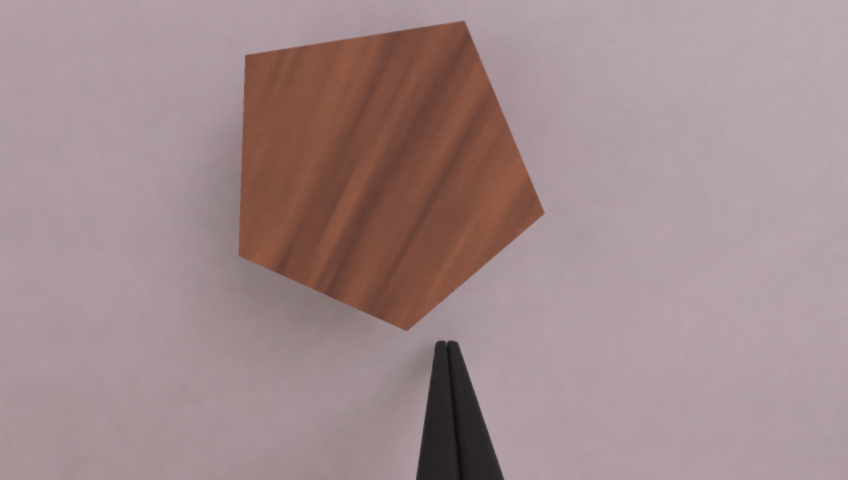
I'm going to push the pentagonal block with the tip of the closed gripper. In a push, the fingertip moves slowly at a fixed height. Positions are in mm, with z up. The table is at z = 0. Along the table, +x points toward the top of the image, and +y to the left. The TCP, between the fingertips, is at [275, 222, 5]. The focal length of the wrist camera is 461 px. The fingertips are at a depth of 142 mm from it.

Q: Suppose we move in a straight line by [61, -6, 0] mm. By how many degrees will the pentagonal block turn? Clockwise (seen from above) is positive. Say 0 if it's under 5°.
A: -28

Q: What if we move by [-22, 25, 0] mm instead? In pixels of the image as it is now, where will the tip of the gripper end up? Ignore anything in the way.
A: [367, 406]

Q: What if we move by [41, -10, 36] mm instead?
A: [507, 277]

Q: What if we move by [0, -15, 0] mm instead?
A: [494, 347]
